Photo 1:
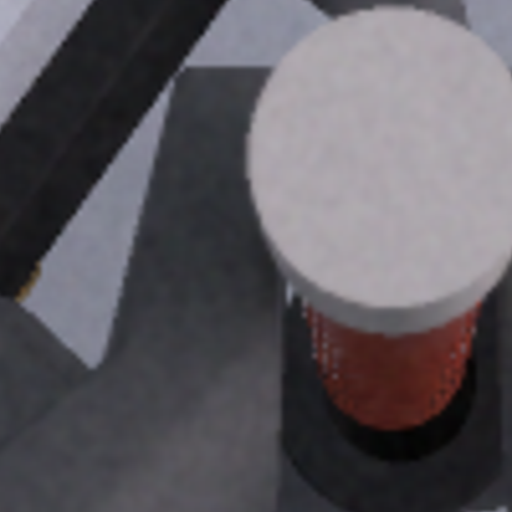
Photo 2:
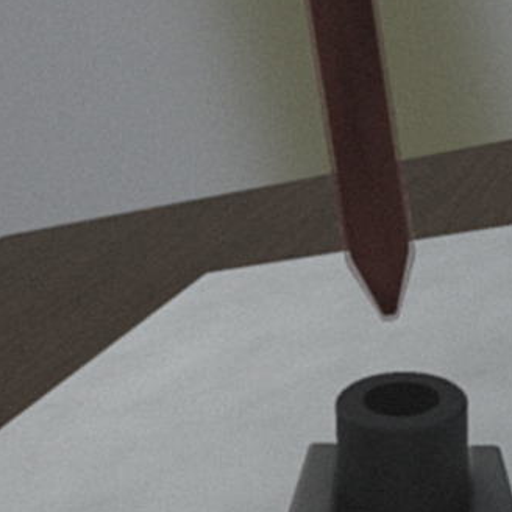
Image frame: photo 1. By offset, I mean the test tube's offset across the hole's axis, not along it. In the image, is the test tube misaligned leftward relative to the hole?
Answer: No
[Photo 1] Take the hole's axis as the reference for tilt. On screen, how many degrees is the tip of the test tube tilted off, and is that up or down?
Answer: 3°, down
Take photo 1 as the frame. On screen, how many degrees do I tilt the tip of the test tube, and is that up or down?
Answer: 3°, up
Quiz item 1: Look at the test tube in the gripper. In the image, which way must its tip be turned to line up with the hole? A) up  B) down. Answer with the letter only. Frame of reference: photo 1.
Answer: A
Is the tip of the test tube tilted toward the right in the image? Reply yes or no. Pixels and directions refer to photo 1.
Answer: no
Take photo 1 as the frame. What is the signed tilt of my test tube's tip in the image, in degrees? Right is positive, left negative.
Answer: -8°
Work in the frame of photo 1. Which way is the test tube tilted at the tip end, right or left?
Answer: Left
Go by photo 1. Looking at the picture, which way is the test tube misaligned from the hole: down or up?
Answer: Up
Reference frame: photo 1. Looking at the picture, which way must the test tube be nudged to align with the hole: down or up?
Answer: Down
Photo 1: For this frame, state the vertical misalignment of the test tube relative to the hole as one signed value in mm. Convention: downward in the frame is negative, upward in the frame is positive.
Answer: +1 mm
